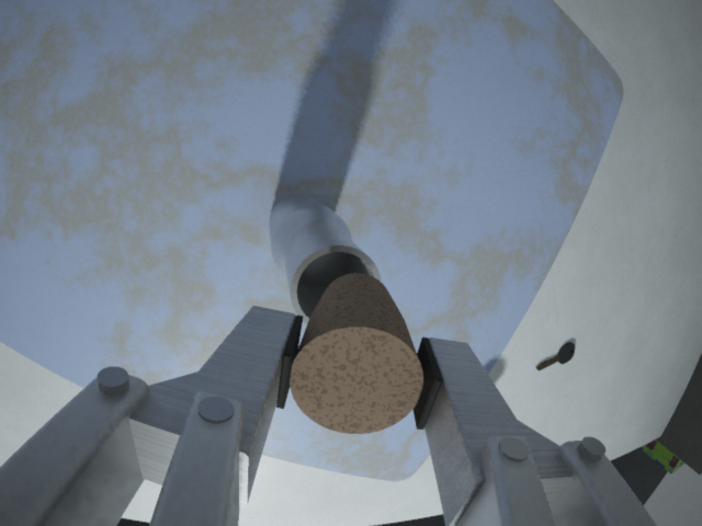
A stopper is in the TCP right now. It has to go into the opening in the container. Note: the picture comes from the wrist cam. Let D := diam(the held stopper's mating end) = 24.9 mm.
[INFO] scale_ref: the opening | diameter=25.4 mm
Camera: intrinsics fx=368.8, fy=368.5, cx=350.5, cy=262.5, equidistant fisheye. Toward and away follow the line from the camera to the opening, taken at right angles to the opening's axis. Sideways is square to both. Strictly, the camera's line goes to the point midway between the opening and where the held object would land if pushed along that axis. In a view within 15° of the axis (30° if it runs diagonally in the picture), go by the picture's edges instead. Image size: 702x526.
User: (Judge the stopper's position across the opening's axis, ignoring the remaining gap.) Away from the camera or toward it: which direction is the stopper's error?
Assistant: Away from the camera.
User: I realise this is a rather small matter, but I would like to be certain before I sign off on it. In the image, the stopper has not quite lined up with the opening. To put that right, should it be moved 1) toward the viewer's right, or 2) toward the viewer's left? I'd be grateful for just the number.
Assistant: 2
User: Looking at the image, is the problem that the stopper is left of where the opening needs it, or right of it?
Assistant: It's right of it.
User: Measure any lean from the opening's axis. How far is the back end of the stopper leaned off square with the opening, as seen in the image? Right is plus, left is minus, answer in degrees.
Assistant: -13°
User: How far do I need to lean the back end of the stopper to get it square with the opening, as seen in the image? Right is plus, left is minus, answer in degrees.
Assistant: 13°
